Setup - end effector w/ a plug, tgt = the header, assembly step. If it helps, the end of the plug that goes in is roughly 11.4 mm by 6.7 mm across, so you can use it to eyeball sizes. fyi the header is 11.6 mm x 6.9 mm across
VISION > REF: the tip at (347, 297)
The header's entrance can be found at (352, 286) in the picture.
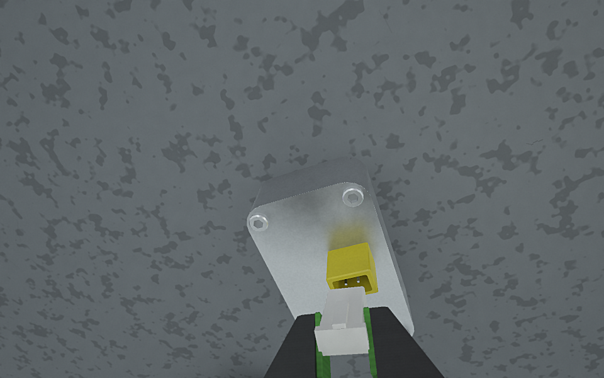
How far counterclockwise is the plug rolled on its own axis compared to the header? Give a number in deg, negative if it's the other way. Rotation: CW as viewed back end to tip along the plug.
-7
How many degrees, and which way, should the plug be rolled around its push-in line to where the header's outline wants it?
7° counterclockwise.
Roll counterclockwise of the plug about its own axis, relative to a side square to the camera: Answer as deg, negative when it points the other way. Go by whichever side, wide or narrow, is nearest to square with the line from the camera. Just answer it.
+17
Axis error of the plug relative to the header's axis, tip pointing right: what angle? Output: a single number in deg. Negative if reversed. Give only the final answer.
+4
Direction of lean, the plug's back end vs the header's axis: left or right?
Left
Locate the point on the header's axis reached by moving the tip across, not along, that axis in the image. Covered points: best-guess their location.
(352, 297)
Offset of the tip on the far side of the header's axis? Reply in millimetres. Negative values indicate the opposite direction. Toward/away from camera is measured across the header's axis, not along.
0.0
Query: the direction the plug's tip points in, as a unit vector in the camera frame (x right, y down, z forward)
[0.19, -0.21, 0.96]
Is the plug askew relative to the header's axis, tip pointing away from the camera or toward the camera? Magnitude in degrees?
Away, 16°
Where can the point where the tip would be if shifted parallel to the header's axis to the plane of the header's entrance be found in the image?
(347, 286)
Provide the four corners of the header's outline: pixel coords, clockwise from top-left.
(331, 282), (366, 274), (372, 290), (338, 297)
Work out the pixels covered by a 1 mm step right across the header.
3.1
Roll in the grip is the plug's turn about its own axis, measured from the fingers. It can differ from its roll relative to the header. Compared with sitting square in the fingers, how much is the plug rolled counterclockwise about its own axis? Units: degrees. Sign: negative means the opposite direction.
0
